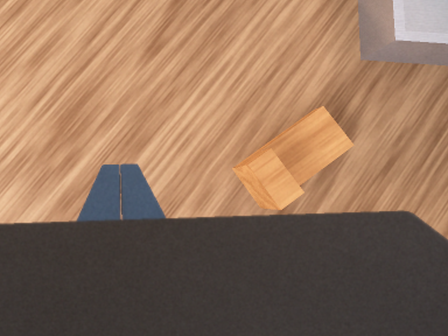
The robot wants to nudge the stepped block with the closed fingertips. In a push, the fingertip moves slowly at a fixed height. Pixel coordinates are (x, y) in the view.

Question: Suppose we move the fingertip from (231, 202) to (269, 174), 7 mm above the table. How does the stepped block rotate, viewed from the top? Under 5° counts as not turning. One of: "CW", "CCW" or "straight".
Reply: straight
